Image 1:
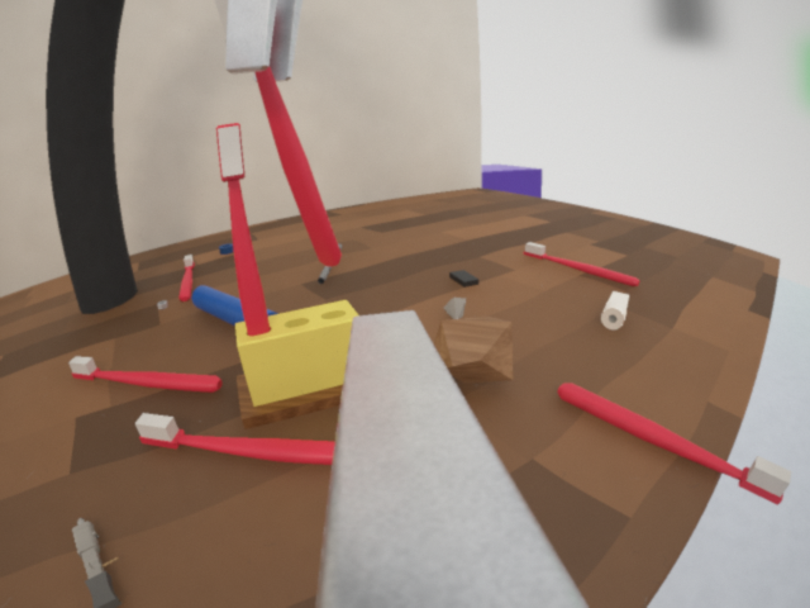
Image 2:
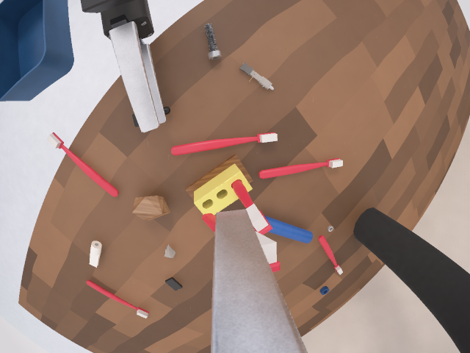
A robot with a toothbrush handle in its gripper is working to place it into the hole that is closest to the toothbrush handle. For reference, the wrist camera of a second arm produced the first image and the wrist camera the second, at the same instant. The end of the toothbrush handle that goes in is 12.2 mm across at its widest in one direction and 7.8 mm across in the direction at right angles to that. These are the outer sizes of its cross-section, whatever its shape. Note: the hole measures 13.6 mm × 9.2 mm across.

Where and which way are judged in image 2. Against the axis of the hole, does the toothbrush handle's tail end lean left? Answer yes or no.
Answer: No

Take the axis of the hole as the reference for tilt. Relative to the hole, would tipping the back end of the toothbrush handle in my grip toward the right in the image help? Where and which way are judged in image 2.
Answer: No

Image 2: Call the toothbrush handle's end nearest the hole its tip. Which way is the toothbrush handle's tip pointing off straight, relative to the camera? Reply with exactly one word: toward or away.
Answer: away

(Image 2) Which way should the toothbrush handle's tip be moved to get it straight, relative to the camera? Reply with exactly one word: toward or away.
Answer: toward

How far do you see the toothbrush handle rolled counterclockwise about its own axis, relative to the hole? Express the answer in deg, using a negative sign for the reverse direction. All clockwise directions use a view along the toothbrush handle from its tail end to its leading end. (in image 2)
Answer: -33

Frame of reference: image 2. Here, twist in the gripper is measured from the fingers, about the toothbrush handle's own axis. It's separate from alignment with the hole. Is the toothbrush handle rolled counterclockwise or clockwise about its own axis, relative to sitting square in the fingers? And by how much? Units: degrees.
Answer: Clockwise, 7°

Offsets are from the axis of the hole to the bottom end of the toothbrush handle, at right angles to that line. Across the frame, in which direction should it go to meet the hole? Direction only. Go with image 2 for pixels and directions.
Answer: right
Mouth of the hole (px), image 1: [333, 314]
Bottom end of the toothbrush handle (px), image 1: [332, 263]
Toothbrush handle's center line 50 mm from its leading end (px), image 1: [298, 174]
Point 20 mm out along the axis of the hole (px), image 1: [329, 279]
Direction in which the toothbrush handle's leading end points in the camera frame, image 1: [0.21, 0.74, 0.64]
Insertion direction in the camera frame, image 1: [0.04, 0.91, 0.41]
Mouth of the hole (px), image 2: [207, 204]
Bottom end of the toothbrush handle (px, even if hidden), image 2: [207, 216]
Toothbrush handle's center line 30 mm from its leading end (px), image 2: [213, 222]
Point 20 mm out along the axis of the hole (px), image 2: [208, 211]
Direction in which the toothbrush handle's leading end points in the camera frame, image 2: [-0.32, 0.02, 0.95]
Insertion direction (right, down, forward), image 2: [-0.20, -0.28, 0.94]
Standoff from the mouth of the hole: 27.9 mm
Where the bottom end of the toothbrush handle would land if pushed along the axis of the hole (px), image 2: [205, 205]
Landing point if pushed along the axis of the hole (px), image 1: [338, 313]

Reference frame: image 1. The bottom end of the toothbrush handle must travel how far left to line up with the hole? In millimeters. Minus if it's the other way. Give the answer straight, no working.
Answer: 2.6
